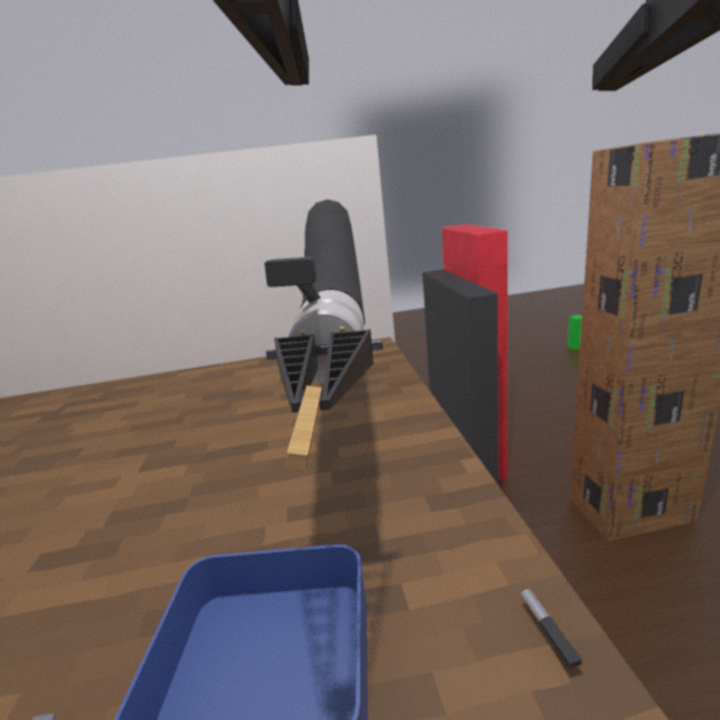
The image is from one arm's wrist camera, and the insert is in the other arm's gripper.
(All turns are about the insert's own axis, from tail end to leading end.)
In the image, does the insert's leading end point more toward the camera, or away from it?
Toward

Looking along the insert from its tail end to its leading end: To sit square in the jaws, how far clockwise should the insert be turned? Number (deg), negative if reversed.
13

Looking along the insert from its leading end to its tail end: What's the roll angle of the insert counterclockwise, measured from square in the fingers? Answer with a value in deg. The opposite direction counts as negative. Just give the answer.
-13
